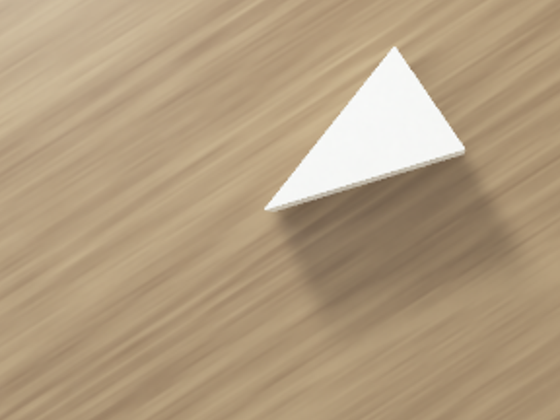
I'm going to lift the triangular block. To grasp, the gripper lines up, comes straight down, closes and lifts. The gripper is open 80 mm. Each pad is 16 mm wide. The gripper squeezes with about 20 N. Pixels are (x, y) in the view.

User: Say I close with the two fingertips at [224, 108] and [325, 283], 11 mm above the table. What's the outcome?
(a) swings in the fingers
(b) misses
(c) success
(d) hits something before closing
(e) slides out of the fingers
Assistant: c
